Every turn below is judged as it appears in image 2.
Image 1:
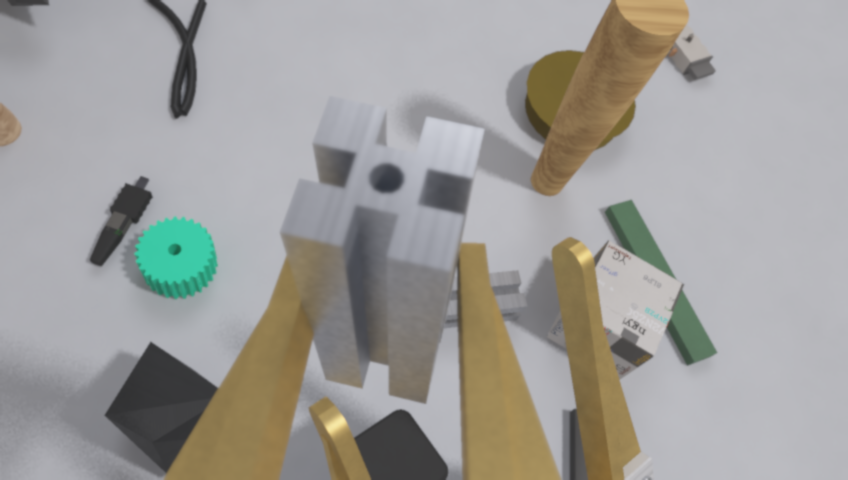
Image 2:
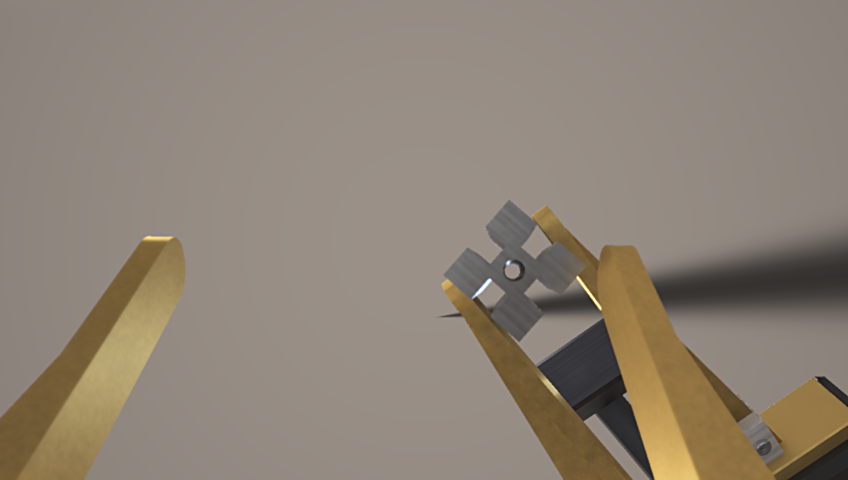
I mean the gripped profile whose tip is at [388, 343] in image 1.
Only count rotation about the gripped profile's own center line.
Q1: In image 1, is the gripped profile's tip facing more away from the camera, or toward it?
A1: Away
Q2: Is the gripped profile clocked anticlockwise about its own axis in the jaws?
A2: Yes
